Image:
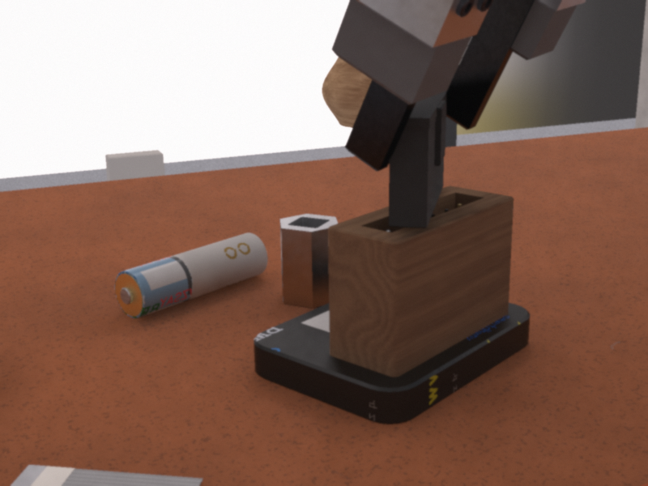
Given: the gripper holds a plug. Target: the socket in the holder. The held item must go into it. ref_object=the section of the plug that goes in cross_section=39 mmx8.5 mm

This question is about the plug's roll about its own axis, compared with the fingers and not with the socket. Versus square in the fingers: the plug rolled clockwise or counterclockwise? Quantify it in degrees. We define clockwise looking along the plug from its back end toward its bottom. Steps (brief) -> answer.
Across its bottom, its midline runs from (400, 204) to (435, 206)
Square in the fingers, that would run from (403, 203) to (433, 208)
So it's rolled about 24° counterclockwise
Answer: 24° counterclockwise

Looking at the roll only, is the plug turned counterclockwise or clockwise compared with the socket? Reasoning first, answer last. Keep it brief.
Across its bottom, its midline runs from (400, 204) to (435, 206)
Matched to the socket, that would run from (403, 202) to (432, 208)
So it's rolled about 28° counterclockwise
Answer: Counterclockwise

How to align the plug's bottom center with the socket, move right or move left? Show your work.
Bottom at (418, 205), socket at (425, 211)
Gap along the axis ≈ 1.0 mm
Pushed straight in, it lands at (418, 209)
Its miss has a component of 7.8 px left
Scale that way ≈ 4.15 px/mm
Offset = 7.8 / 4.15 = 1.9 mm
Answer: Right

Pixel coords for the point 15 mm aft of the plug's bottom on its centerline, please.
(419, 144)

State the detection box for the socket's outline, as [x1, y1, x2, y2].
[360, 192, 484, 232]

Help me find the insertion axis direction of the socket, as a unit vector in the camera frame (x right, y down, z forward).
[0.02, 0.95, 0.30]

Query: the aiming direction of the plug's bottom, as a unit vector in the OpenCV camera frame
[0.02, 0.95, 0.30]

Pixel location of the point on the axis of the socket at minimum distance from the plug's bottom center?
(425, 207)
